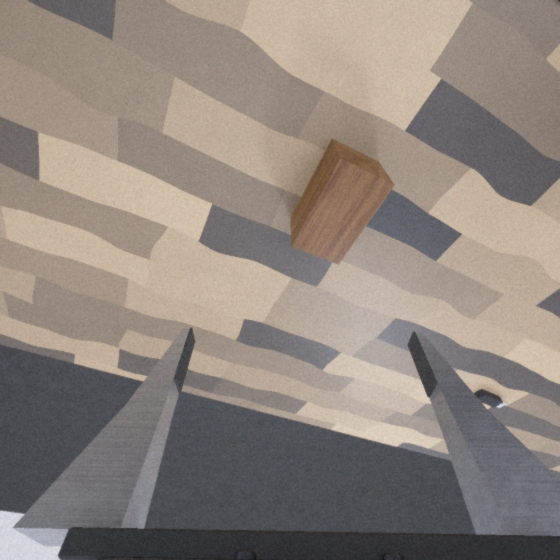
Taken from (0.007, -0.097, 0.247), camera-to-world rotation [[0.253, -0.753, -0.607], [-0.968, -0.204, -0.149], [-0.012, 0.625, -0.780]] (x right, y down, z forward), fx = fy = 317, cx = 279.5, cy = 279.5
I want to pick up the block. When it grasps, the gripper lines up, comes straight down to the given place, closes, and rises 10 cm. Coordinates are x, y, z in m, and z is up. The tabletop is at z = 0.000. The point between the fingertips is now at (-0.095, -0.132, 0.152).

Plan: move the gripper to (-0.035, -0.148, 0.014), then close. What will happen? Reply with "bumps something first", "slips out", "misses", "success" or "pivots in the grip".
misses
